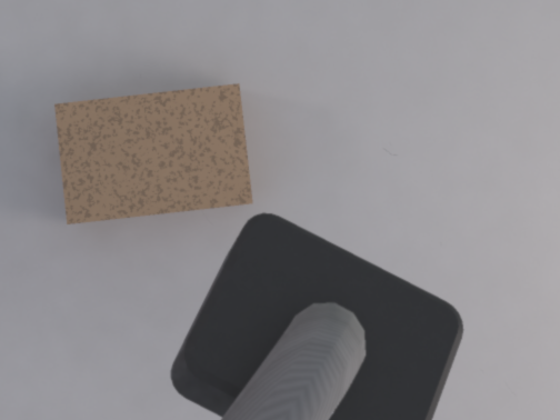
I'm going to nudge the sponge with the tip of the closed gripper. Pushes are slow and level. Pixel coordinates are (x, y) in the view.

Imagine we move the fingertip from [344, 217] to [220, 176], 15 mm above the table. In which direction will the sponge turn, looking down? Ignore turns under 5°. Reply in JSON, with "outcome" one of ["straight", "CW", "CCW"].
{"outcome": "straight"}
